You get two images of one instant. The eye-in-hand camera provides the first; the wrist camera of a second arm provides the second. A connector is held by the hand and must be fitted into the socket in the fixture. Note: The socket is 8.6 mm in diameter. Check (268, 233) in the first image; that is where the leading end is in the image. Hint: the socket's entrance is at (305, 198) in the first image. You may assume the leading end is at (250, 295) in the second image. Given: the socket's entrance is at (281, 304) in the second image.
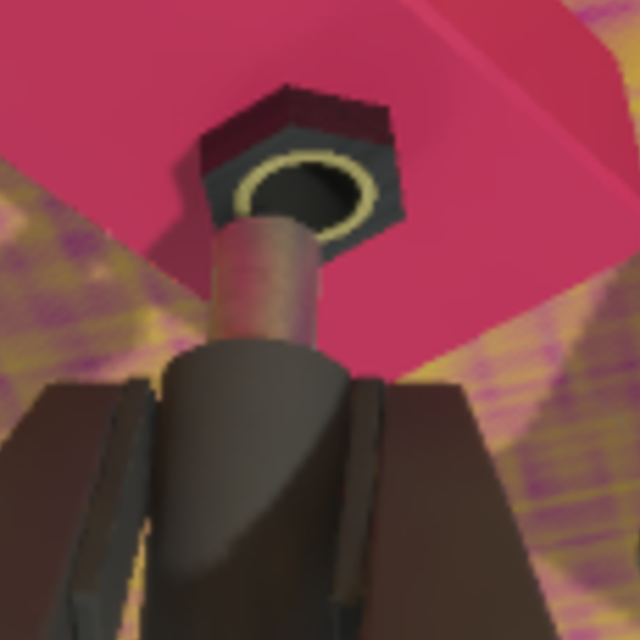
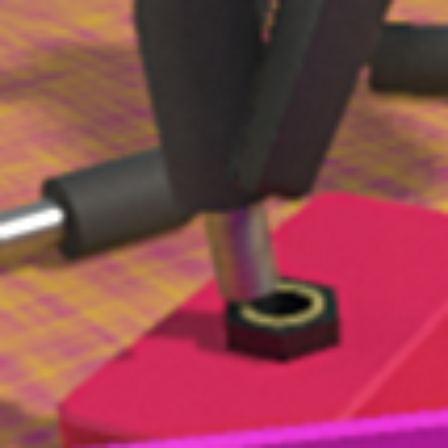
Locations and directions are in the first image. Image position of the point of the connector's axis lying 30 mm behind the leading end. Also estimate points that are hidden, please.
(246, 586)
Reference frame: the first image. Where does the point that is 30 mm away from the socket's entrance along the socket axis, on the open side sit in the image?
(342, 531)
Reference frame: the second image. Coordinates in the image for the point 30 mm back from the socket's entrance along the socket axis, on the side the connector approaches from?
(272, 71)
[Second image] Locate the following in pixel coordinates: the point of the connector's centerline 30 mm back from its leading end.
(204, 62)
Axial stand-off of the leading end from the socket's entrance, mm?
1 mm
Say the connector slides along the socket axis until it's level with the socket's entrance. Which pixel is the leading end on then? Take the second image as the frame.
(251, 300)
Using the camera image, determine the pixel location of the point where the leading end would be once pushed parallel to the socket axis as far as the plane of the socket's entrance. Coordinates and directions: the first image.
(268, 227)
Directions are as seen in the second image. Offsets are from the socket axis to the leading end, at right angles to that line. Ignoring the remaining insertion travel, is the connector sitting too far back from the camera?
Yes.
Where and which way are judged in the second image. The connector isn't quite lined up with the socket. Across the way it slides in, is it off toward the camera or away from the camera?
away
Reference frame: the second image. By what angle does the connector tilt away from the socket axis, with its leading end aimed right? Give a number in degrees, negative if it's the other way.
8
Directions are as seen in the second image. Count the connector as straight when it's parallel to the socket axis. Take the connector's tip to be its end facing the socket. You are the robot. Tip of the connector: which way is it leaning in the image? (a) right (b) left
a
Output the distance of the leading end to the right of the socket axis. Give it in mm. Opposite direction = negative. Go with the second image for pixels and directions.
-4
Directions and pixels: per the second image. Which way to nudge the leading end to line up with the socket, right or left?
Right
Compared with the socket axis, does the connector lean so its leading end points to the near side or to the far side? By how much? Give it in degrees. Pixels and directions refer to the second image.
Near side, 5°
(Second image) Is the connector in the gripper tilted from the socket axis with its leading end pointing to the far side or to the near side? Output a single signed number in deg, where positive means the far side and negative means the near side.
-5
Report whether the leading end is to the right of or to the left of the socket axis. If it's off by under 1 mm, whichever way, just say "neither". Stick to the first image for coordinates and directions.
Left
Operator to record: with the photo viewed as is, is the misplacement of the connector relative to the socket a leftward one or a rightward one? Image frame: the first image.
Leftward
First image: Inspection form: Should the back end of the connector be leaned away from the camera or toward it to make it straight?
The back end should be leaned 5° toward the camera.
